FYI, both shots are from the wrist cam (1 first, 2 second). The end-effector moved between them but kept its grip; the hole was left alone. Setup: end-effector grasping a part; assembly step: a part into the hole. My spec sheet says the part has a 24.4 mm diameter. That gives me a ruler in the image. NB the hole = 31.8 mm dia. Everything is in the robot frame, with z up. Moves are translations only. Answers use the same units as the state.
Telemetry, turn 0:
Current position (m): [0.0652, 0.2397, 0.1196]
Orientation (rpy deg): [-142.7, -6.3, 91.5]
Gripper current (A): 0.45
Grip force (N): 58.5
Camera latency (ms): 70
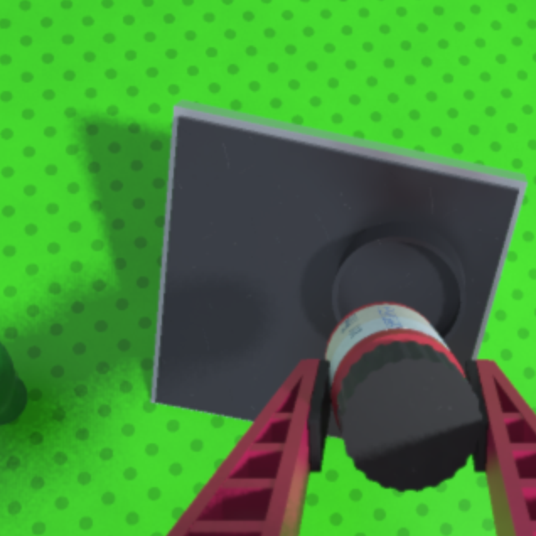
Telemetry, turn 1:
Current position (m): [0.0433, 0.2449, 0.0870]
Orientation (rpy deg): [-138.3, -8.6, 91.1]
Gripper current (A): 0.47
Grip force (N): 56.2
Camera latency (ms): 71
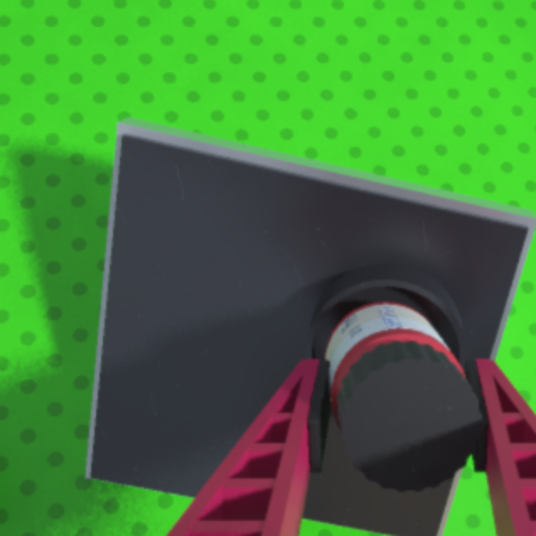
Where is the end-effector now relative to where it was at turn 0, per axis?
[-0.0219, 0.0052, -0.0326]

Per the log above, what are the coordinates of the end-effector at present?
[0.0433, 0.2449, 0.0870]
